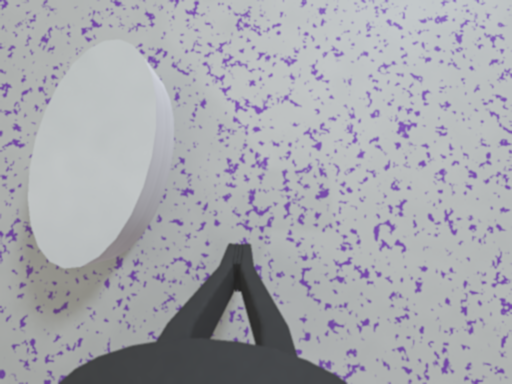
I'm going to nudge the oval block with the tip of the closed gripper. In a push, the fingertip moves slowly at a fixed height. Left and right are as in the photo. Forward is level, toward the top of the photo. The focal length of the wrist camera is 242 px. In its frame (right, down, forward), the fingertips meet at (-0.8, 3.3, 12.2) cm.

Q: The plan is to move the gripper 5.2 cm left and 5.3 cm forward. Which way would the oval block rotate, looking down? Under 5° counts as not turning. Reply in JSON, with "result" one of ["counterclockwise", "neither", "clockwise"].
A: {"result": "counterclockwise"}

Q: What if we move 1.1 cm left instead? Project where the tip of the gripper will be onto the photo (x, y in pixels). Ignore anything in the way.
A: (217, 257)

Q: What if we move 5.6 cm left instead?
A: (129, 257)

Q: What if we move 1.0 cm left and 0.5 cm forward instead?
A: (220, 246)

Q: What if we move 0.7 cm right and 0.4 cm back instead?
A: (253, 265)
